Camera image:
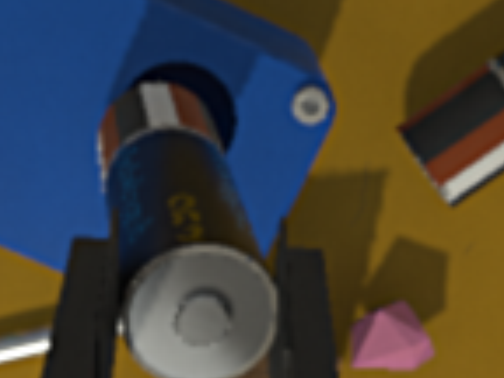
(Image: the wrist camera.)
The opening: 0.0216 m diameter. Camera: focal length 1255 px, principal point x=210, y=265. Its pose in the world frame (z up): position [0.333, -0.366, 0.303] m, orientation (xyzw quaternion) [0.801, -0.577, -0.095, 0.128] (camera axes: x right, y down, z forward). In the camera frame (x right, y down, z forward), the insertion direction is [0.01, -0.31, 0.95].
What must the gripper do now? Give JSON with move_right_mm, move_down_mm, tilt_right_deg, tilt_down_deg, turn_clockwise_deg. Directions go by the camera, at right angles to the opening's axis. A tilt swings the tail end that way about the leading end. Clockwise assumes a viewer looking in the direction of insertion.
{"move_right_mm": 3.9, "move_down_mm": -2.9, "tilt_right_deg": -7, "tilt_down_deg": -7, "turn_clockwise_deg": 0}
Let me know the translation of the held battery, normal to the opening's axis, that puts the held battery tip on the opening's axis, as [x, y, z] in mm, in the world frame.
[4.0, -2.8, 0.0]
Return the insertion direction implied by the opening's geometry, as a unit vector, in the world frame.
[0.00, 0.00, -1.00]
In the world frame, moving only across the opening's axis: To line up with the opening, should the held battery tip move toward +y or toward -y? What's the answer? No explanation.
-y
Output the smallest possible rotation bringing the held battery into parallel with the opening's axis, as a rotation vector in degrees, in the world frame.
[-9, 4, 0]
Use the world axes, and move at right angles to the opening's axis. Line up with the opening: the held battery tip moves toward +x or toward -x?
+x
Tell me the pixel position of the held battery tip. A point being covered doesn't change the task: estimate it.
x=156, y=138
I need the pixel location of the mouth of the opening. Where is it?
x=177, y=120
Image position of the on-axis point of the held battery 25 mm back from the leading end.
x=169, y=190
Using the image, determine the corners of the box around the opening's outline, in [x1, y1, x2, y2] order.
[118, 61, 237, 178]
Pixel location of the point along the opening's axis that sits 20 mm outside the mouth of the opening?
x=174, y=145
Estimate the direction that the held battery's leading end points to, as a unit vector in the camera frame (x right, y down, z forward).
[-0.12, -0.43, 0.90]
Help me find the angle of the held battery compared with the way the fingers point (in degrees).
15.2
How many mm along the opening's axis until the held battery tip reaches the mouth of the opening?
Can't tell exactly from nearly end-on: roughly 0 to 19 mm. A side view would help.
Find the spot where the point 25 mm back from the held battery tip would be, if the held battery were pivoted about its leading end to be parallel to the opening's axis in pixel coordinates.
x=148, y=172
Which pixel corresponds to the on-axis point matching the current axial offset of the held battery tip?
x=177, y=122
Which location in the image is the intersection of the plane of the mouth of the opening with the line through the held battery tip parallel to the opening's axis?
x=156, y=136
